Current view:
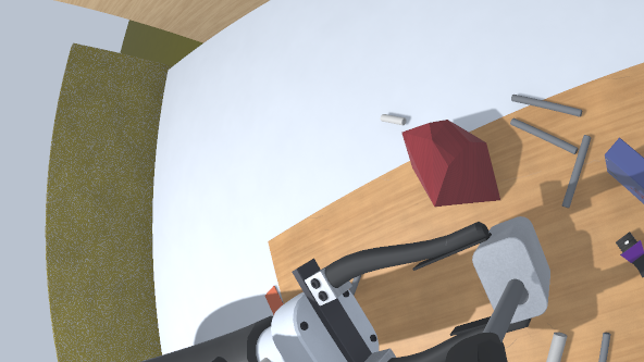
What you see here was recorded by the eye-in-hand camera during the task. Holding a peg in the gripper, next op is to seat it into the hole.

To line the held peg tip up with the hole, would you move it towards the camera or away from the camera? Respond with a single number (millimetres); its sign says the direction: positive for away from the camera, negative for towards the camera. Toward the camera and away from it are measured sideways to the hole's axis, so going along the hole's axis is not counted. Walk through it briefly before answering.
Tip at (516, 286), hole at (517, 296)
Gap along the axis ≈ 7.9 mm
Pushed straight in, it lands at (518, 278)
Its miss has a component of 17.4 px towards the camera
Scale that way ≈ 2.27 px/mm
Offset = 17.4 / 2.27 = 7.7 mm
Final answer: 7.7
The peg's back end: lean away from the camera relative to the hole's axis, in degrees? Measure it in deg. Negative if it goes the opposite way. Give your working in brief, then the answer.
Tip at (516, 286)
20 mm back along its center line: (502, 314)
If it were straight, that would be at (509, 310)
The difference has a component of 6.8 px away from the camera
At about 2.62 px/mm, that's 6.8 / 2.62 = 2.6 mm
Its back end leans asin(2.6 / 20) = 7° that way, so its tip points towards the camera
Final answer: 7
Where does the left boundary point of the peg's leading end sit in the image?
(509, 283)
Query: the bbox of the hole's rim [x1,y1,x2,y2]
[507, 286, 528, 305]
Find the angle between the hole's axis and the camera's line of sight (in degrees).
26
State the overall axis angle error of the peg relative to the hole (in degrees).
9
